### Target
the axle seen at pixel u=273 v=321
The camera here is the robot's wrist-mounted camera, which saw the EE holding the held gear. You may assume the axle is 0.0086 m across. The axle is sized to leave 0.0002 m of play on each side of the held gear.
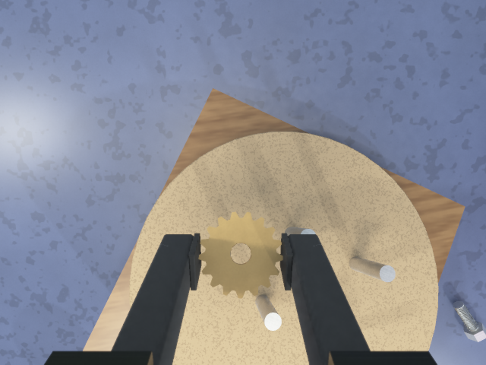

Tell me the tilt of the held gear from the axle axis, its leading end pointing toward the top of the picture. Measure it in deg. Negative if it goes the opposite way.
-5
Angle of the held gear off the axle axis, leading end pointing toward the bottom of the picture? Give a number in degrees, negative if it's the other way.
5
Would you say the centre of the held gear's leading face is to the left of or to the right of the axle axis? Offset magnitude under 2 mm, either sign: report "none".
left
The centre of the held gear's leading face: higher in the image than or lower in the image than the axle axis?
higher
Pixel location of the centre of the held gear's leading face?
(240,253)
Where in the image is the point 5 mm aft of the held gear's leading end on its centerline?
(240,253)
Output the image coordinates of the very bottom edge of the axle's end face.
(273,330)
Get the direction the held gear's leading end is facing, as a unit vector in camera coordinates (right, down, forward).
[0.00, 0.21, 0.98]
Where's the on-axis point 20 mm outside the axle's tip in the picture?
(280,336)
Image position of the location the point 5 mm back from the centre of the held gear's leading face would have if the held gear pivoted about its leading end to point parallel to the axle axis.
(241,254)
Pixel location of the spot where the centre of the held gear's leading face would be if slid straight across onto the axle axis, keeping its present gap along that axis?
(281,336)
